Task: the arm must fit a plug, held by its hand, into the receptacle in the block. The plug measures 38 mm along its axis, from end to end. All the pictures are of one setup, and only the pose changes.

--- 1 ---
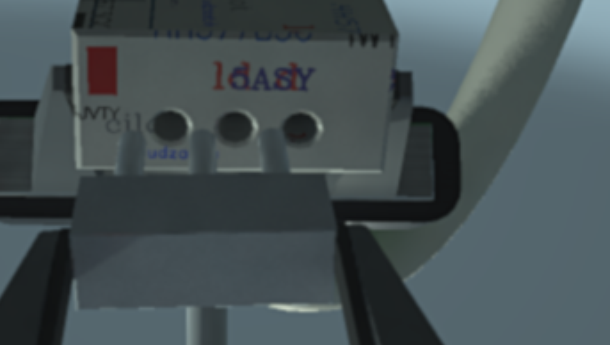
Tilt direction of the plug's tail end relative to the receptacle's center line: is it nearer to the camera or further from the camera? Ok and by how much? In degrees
0 degrees

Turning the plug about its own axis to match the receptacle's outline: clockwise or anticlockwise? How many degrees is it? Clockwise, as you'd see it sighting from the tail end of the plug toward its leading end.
clockwise, 2 degrees

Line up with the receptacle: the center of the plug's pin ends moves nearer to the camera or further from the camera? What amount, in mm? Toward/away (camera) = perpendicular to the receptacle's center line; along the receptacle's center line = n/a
further, 4.0 mm
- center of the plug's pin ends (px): [202, 140]
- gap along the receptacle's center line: 11.3 mm

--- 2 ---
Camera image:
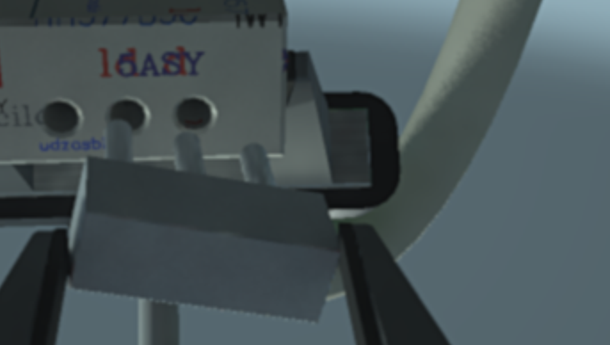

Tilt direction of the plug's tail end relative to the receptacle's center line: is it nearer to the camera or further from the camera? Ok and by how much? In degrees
nearer, 1 degree

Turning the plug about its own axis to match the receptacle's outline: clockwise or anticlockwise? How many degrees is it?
anticlockwise, 14 degrees

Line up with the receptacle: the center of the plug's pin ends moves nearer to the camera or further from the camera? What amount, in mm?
nearer, 0.1 mm
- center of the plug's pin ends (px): [186, 143]
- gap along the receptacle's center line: 9.1 mm
